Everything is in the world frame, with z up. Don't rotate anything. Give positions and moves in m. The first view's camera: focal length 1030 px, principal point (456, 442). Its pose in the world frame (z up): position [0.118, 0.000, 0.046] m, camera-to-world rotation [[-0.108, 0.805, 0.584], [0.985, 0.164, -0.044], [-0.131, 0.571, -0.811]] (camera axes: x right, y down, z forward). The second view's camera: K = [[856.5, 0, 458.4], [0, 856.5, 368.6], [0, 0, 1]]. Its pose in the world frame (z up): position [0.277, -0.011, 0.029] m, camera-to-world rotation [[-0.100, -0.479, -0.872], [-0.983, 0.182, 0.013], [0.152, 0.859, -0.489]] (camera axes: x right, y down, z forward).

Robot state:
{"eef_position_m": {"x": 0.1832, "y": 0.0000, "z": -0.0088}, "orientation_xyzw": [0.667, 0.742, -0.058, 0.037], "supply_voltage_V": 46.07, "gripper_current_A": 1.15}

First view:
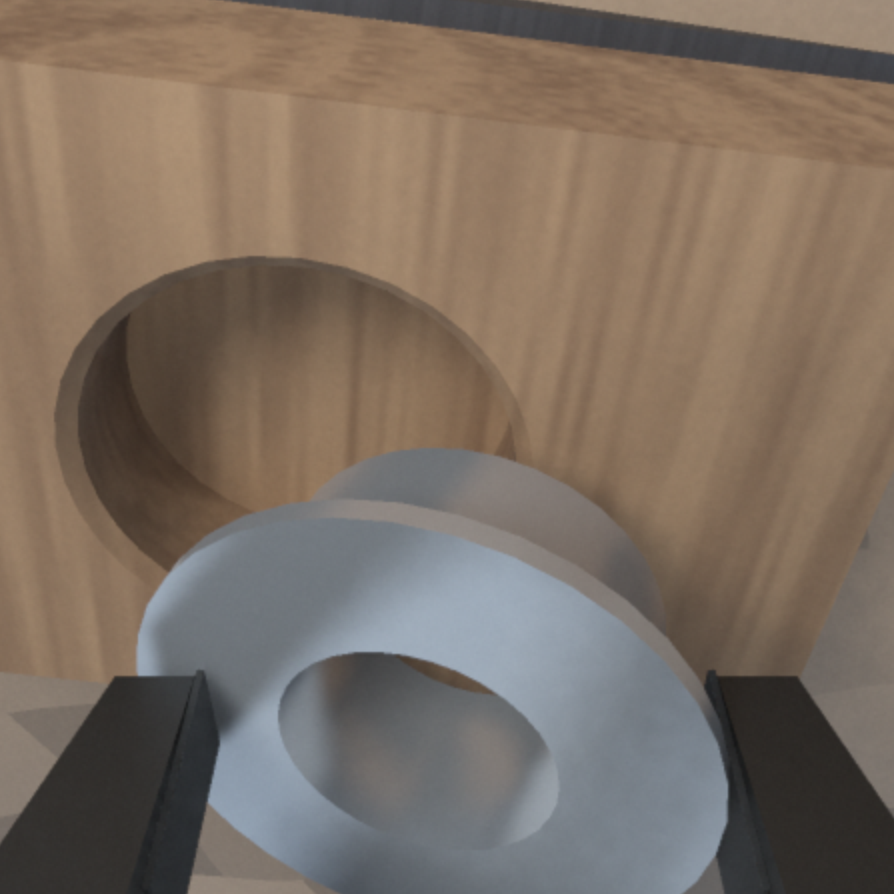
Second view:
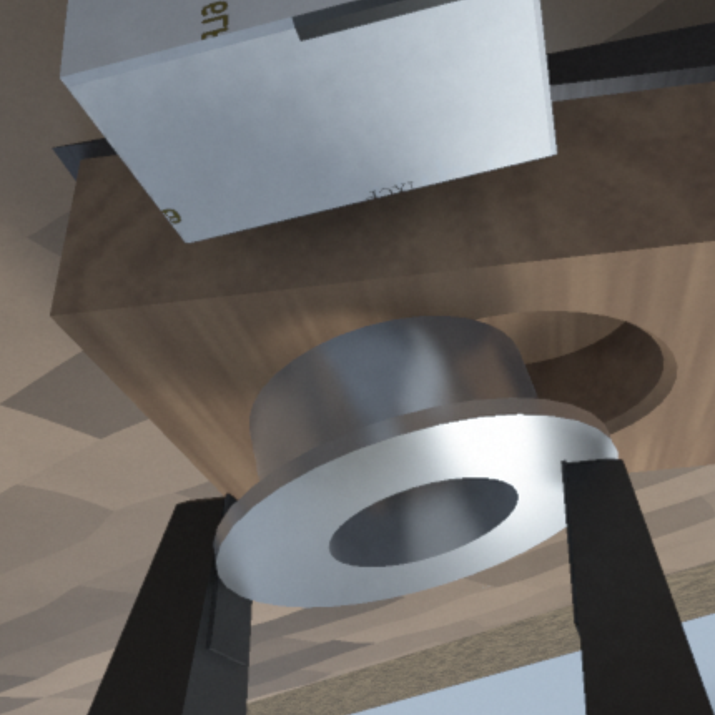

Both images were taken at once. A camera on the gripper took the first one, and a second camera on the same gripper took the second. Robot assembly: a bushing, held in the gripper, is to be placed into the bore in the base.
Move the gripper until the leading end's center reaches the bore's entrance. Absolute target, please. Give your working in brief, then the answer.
Now at {"x": 0.1832, "y": 0.0000, "z": -0.0088}
Move by {"x": -0.0096, "y": -0.0169, "z": -0.0025}
x: 0.1832 - 0.0096 = 0.1736
y: 0.0000 - 0.0169 = -0.0169
z: -0.0088 - 0.0025 = -0.0113
So: {"x": 0.1736, "y": -0.0169, "z": -0.0113}
